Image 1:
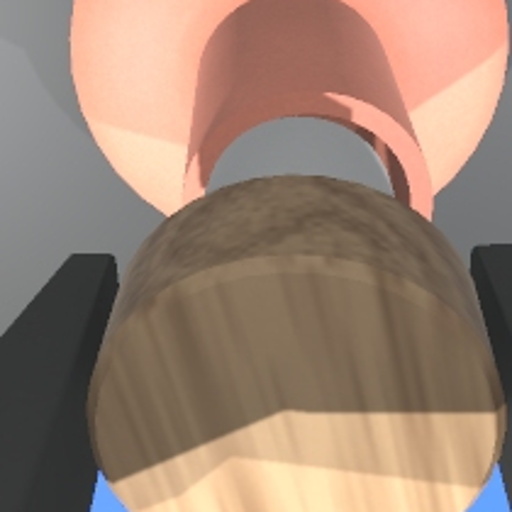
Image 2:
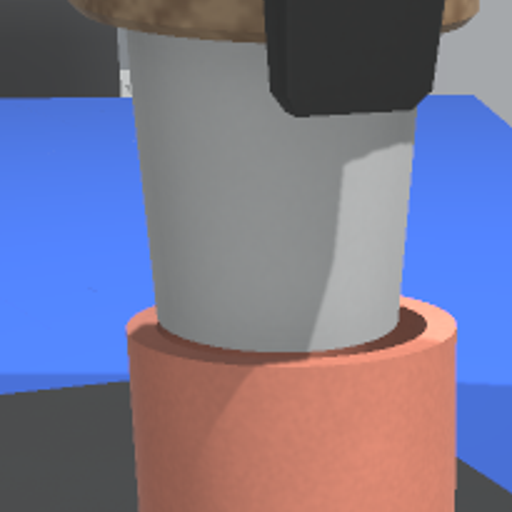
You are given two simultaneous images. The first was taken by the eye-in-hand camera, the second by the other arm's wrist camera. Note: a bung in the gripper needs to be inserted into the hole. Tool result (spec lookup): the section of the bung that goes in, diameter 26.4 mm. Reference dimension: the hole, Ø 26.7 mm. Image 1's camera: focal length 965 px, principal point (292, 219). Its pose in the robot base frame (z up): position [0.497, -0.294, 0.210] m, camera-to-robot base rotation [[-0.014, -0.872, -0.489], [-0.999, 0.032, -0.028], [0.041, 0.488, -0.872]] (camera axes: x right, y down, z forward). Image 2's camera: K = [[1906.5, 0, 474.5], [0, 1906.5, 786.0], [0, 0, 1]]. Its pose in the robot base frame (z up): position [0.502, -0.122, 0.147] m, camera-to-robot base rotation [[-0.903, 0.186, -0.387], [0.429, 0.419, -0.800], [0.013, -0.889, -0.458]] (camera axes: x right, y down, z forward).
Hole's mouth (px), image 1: (307, 209)
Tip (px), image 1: (299, 201)
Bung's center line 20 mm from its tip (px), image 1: (298, 288)
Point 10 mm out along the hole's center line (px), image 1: (312, 249)
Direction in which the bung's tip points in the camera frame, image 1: [0.01, -0.49, 0.87]
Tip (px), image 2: (278, 315)
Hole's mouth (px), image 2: (292, 323)
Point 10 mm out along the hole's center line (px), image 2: (289, 220)
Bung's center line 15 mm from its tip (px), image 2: (276, 157)
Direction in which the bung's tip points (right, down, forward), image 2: [-0.04, 0.87, 0.50]
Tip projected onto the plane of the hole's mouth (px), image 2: (278, 328)
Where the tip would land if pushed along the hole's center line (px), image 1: (299, 197)

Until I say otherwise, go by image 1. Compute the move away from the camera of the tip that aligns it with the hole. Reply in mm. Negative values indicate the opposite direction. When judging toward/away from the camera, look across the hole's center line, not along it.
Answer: 1.9

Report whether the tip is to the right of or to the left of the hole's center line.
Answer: Left

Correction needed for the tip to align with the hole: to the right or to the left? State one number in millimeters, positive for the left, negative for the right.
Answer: -0.9

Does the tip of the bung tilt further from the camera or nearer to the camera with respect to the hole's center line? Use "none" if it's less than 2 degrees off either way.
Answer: none

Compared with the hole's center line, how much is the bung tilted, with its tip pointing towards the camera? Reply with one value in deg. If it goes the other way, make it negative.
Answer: 0

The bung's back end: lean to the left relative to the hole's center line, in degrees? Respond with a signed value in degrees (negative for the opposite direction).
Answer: 3

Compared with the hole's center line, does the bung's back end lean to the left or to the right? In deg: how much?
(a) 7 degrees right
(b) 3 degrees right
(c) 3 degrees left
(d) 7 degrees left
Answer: c
